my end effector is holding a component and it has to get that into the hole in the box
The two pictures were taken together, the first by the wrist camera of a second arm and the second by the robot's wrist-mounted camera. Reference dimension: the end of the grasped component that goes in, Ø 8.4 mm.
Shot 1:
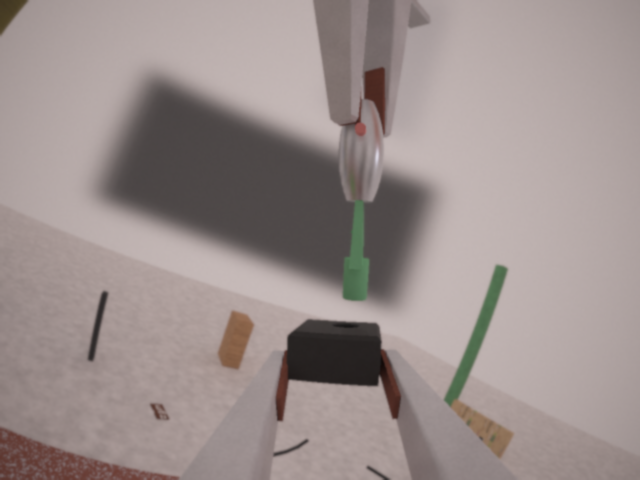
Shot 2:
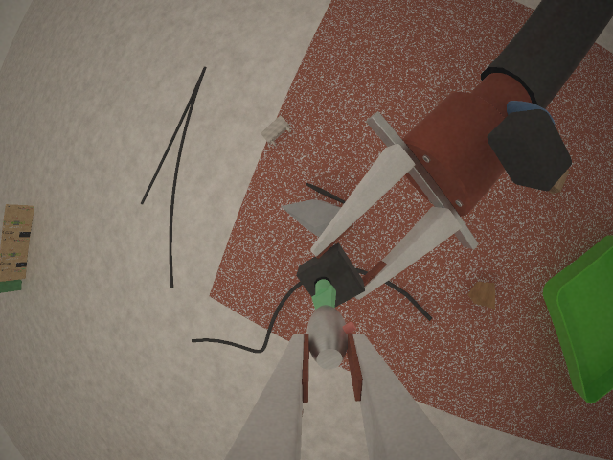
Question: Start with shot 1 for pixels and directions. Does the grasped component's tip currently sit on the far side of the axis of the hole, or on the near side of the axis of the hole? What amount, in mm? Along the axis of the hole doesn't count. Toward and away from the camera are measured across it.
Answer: 2.6 mm to the near side

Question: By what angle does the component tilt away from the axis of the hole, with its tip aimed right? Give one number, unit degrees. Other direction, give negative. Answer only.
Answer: -1

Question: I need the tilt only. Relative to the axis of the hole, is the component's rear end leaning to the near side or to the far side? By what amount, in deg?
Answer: 6° to the near side

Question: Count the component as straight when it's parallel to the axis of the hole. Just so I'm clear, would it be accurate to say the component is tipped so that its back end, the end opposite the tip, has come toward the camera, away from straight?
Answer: Yes

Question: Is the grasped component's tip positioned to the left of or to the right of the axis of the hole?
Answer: Right

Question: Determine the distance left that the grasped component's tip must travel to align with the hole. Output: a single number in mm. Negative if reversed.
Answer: +2.6
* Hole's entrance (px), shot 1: (345, 325)
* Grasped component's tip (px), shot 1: (354, 298)
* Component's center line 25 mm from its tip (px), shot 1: (358, 225)
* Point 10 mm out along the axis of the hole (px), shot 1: (347, 297)
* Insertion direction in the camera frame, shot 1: [-0.04, 1.00, -0.08]
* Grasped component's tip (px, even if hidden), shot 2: (323, 286)
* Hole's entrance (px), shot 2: (322, 284)
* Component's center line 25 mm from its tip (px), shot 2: (324, 305)
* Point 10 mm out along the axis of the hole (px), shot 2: (322, 292)
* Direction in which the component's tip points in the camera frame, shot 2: [0.02, -0.19, 0.98]
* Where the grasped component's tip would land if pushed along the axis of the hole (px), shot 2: (324, 278)
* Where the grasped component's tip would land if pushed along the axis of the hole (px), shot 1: (353, 326)
